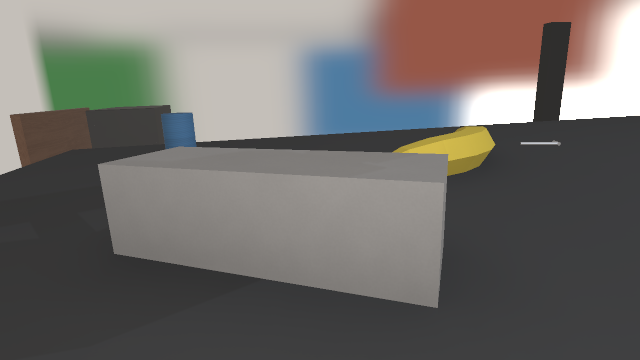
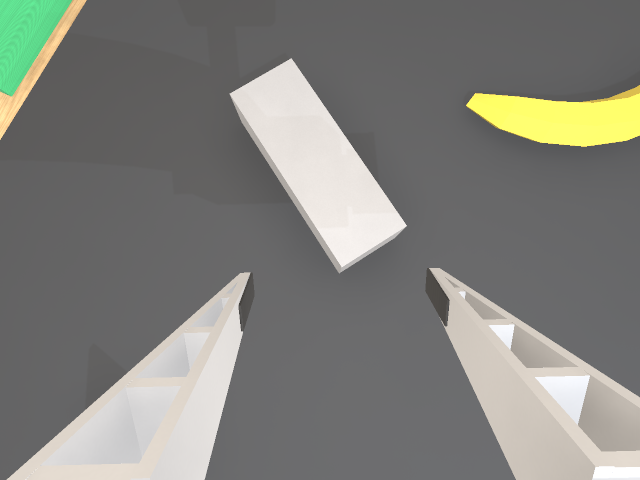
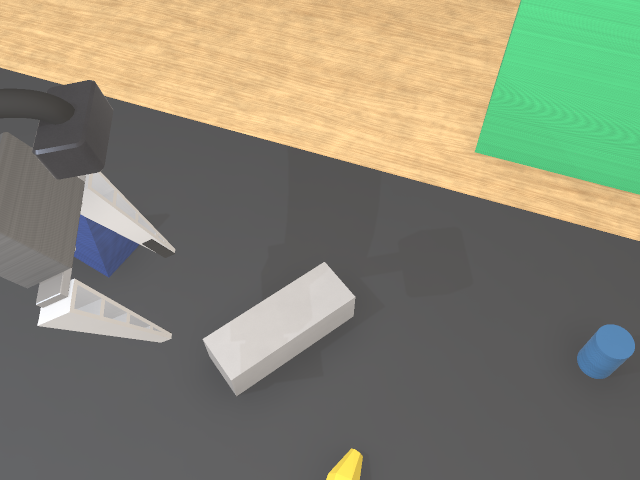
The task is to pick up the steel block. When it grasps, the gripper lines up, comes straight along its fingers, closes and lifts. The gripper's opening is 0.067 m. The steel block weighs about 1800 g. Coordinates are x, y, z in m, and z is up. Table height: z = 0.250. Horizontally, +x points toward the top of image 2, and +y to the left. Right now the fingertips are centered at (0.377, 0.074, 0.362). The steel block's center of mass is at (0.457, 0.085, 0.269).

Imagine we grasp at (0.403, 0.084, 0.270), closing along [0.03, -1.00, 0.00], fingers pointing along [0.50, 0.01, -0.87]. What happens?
A finger hits the steel block on the way in.
